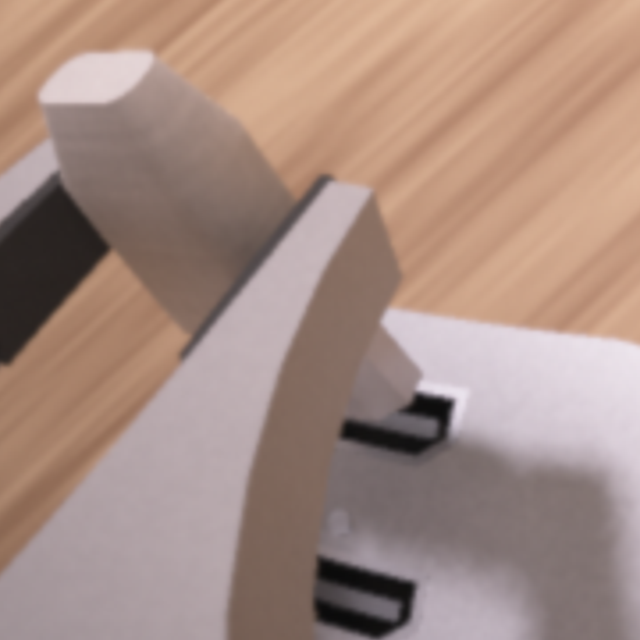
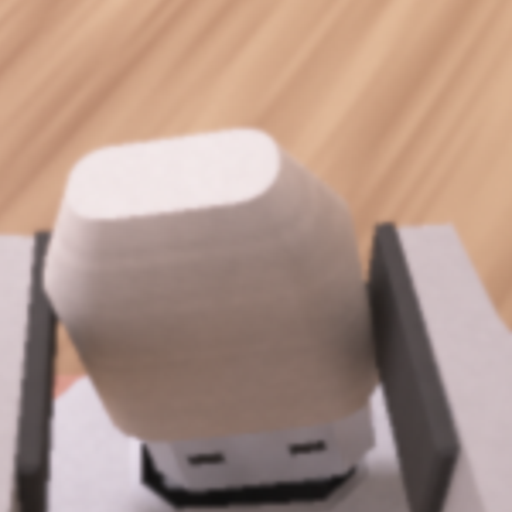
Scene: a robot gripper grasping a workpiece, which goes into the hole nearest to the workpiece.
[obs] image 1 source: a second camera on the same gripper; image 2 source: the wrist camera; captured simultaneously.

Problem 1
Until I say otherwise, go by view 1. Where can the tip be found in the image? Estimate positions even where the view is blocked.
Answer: (341, 391)
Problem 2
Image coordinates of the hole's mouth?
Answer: (368, 413)
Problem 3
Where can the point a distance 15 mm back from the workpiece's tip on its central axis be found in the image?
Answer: (214, 243)
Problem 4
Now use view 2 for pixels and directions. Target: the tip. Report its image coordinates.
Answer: (266, 455)
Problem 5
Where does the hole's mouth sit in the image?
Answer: (248, 472)
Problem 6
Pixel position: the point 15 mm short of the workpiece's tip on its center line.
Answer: (223, 330)
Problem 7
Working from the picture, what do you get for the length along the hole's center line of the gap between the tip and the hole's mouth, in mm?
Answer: 5
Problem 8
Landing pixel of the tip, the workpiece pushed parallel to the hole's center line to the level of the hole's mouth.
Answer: (265, 471)
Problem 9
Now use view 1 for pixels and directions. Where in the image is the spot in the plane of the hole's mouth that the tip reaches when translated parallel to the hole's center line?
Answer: (381, 416)
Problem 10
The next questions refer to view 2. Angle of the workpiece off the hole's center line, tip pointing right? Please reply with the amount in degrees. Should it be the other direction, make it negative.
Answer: 9
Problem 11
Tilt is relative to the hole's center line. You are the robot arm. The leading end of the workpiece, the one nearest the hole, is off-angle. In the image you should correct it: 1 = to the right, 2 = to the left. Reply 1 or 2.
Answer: 2
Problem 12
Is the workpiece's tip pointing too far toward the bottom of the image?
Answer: Yes
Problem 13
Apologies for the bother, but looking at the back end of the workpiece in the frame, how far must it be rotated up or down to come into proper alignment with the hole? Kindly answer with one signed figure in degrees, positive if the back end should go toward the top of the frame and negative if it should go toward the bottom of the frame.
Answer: -17°
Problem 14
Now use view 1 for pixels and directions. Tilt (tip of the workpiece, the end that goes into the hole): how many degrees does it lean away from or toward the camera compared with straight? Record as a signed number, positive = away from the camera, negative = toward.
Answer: -14°
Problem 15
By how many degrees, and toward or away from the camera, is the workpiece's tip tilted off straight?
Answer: 14 degrees, toward the camera.
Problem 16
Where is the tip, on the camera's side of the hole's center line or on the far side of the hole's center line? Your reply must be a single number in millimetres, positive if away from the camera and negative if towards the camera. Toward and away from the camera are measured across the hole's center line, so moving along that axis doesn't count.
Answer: -1
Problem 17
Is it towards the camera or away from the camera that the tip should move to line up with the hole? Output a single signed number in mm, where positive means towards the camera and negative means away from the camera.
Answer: -1
